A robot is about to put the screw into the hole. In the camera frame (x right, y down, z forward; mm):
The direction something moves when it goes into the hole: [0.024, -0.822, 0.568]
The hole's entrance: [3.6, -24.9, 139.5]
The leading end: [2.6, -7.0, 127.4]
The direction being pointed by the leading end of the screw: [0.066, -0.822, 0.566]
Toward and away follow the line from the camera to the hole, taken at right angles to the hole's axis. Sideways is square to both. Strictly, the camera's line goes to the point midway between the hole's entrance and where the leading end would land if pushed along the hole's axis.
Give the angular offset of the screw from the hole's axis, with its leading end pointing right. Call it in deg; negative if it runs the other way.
2.4
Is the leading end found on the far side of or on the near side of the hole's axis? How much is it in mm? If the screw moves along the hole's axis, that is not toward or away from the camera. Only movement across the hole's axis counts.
Far side, 0.3 mm
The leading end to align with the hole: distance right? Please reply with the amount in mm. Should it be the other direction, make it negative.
0.5
